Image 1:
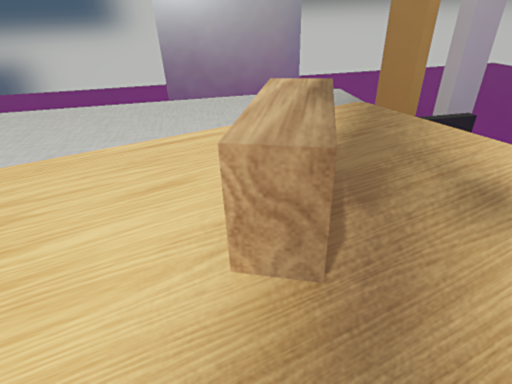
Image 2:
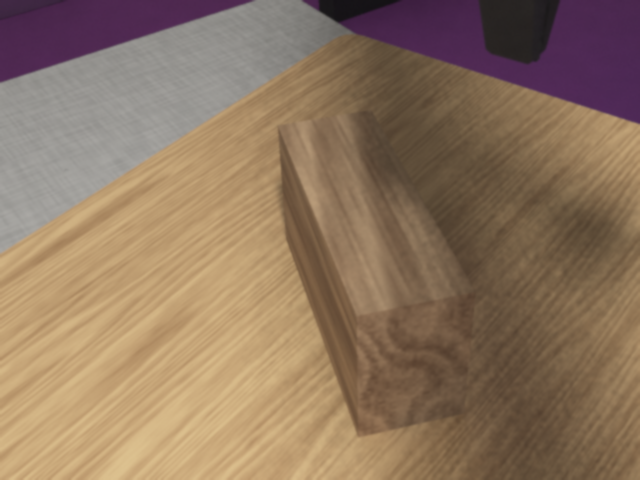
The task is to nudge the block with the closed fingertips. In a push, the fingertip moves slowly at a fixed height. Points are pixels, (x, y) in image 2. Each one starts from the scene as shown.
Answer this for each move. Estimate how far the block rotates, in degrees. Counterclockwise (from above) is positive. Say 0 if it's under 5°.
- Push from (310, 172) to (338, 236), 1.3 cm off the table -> 0
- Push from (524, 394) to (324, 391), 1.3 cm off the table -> -39
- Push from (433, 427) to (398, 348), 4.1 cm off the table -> 0
